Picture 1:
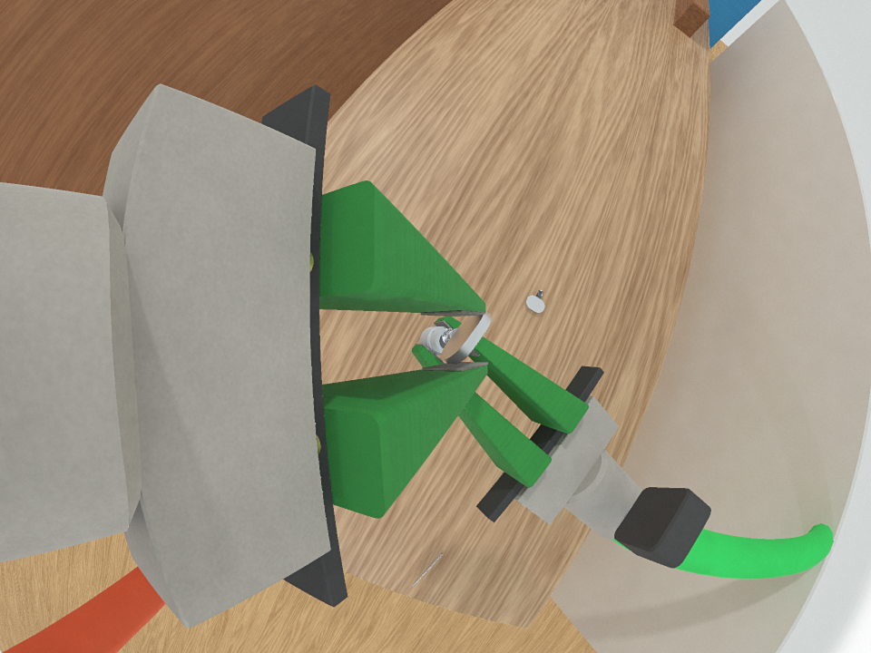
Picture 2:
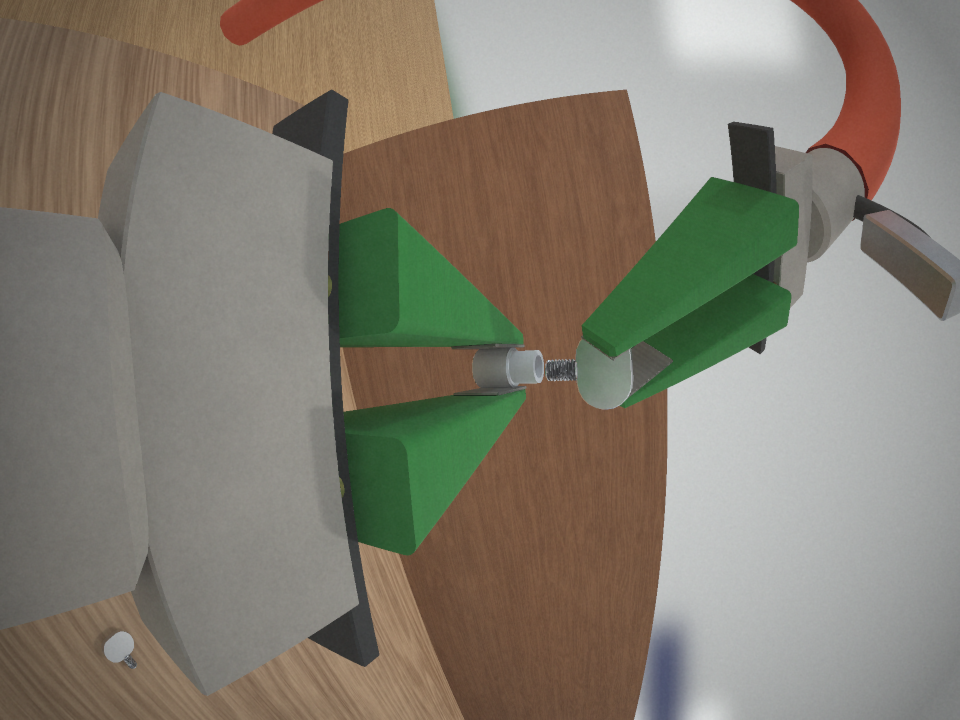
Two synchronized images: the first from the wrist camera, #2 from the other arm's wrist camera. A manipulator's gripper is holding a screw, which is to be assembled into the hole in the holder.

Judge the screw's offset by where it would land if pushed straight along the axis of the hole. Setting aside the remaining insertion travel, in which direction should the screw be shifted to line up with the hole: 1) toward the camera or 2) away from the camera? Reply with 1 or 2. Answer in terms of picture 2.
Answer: 1

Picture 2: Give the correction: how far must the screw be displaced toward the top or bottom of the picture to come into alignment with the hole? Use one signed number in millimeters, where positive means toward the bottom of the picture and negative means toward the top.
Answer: -1.6 mm

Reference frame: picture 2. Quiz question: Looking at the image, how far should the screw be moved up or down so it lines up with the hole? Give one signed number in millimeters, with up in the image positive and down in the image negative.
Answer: +1.6 mm

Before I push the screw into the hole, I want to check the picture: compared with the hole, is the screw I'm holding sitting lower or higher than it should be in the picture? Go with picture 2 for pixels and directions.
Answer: lower
